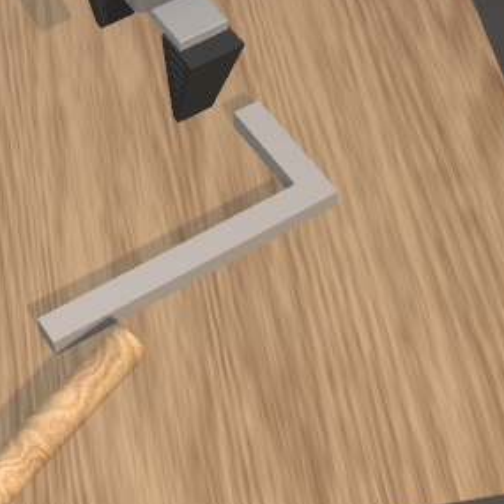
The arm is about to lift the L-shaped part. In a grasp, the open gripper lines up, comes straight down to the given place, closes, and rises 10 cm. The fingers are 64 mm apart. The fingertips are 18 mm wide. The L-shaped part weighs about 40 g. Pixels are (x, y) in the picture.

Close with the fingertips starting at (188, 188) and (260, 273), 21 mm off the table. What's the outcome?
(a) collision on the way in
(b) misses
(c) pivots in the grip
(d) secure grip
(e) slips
b
